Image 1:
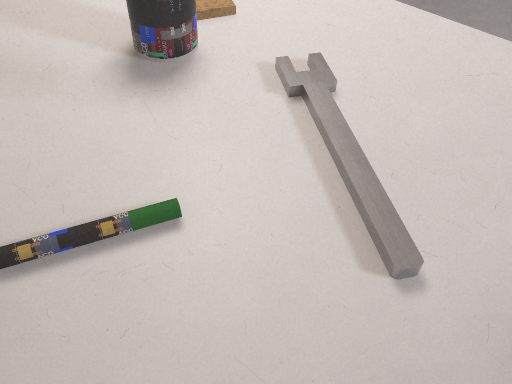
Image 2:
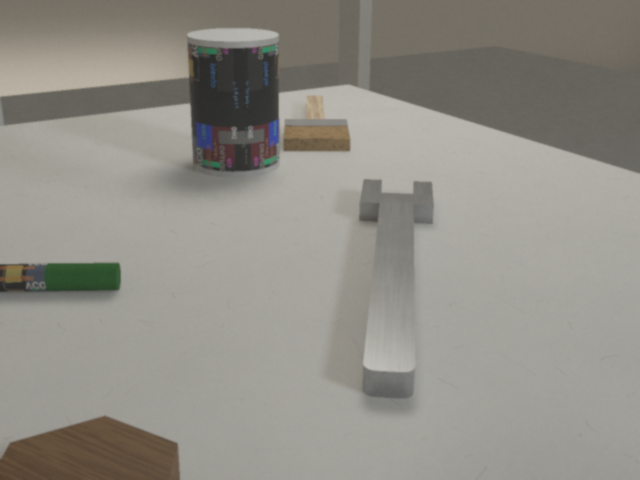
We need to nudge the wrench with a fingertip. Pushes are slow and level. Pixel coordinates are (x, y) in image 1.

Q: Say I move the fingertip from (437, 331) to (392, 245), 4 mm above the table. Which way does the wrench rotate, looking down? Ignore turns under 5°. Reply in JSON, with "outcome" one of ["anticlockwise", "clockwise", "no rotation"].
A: {"outcome": "no rotation"}
